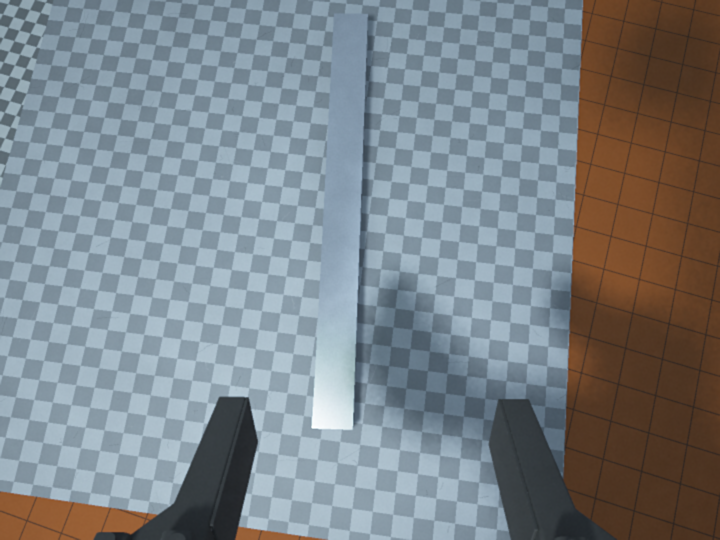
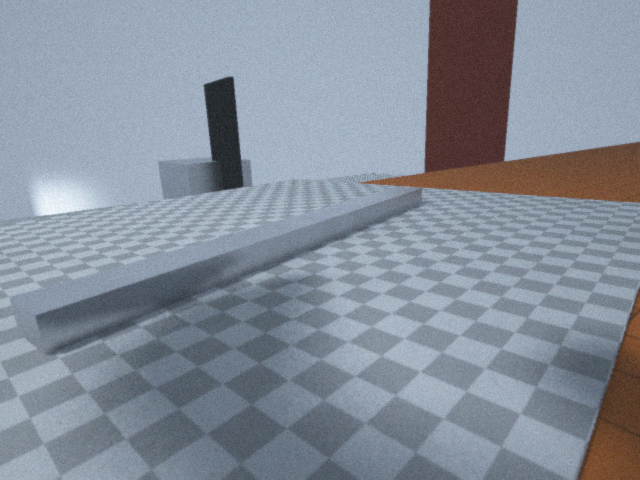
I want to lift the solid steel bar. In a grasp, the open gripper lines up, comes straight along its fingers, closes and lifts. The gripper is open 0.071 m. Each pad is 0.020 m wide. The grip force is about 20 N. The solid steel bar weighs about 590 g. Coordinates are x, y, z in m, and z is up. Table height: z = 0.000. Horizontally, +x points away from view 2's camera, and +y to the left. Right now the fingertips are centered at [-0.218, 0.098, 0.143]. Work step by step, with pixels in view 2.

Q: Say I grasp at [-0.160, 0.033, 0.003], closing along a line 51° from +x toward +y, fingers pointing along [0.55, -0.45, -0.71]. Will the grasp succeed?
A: Open fingertips: [277, 248] and [404, 276]
Their height above the table: 0.003 m
Way in: a finger hits the solid steel bar at [226, 239].
Answer: No
